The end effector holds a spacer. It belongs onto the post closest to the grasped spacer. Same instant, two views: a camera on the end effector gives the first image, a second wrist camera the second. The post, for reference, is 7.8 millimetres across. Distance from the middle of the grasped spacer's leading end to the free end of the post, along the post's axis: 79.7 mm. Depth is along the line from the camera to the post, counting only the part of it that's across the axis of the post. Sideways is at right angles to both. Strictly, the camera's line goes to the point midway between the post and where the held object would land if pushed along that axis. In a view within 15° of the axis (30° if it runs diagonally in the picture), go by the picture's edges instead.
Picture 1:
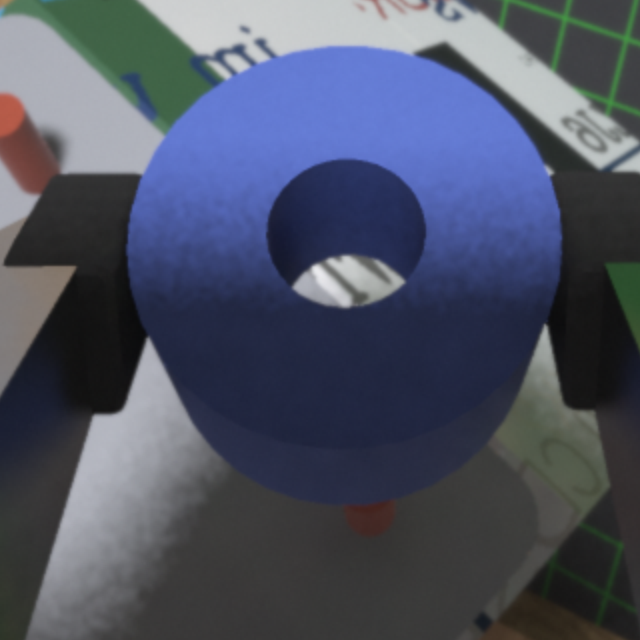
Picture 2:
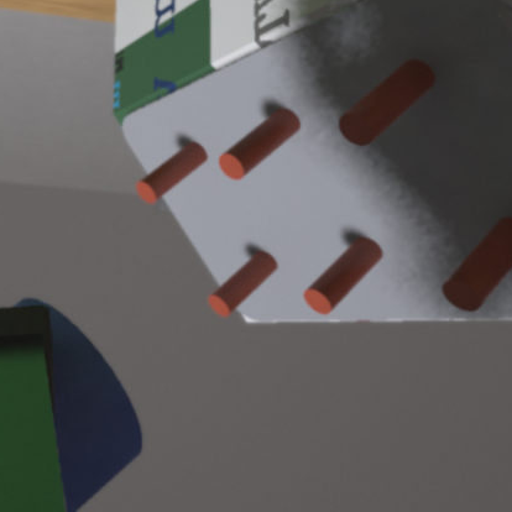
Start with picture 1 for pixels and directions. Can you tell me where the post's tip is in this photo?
(367, 484)
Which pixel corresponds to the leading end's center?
(350, 318)
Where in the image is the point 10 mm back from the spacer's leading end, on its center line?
(348, 273)
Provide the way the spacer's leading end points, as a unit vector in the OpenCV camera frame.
[-0.03, 0.48, 0.88]
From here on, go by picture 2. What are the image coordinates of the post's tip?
(356, 129)
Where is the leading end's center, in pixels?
(76, 376)
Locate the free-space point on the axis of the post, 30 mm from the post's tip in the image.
(266, 208)
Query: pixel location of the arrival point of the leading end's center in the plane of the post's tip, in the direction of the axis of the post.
(357, 128)
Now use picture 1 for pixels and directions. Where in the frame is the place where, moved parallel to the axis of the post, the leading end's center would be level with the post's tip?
(368, 485)
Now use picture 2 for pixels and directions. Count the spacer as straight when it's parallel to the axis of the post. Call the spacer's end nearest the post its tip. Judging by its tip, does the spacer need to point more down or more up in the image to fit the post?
up
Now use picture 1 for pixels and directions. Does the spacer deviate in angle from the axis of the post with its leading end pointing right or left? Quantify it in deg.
1° left
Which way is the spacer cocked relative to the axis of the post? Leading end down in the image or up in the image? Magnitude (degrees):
2° down
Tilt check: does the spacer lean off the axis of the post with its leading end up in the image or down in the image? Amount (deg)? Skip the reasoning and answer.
2° down
